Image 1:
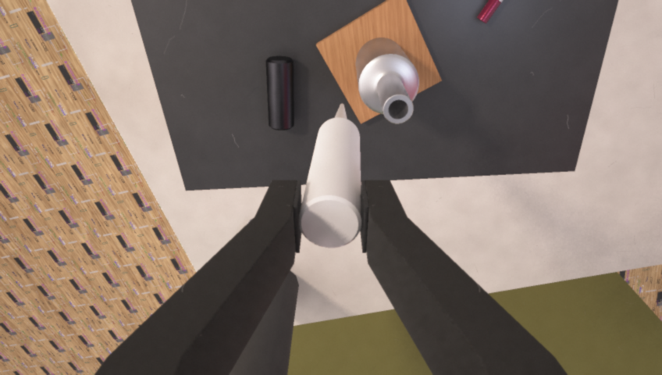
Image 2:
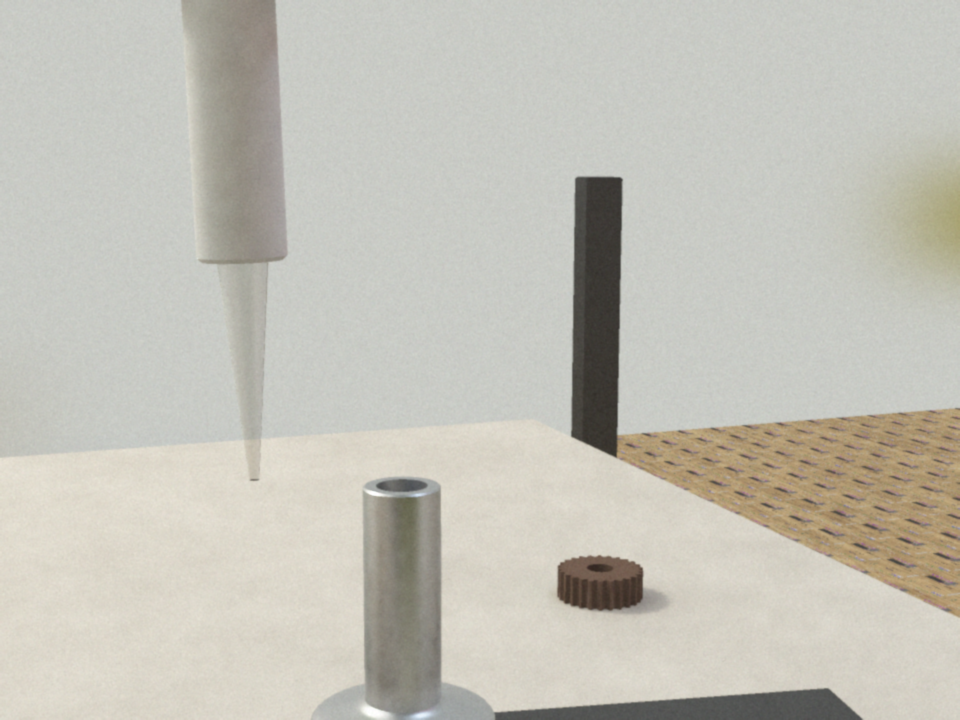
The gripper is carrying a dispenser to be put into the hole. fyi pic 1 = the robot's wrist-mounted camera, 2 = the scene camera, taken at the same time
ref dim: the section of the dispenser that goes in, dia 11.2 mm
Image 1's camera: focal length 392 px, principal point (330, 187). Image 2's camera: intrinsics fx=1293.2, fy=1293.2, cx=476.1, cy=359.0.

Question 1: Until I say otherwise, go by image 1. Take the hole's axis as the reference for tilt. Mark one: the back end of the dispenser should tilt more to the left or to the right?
right
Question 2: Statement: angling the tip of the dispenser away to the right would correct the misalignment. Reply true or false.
false
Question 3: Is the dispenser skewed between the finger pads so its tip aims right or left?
right
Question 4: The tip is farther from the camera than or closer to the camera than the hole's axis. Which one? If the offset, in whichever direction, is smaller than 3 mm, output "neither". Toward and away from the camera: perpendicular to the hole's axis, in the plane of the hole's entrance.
closer
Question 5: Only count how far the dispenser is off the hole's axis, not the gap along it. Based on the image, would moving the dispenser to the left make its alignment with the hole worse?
Yes
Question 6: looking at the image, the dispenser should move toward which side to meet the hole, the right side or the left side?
the right side
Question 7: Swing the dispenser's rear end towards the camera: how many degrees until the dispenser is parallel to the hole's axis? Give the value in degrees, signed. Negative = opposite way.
0
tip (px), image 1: (342, 105)
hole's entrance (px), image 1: (398, 109)
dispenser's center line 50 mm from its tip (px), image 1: (338, 137)
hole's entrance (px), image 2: (401, 485)
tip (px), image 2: (254, 480)
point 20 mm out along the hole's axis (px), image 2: (401, 397)
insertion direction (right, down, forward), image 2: [0.00, 0.99, 0.15]
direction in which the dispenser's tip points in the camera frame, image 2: [0.03, 0.99, 0.15]
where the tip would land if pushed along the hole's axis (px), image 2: (254, 486)
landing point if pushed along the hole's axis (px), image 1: (342, 104)
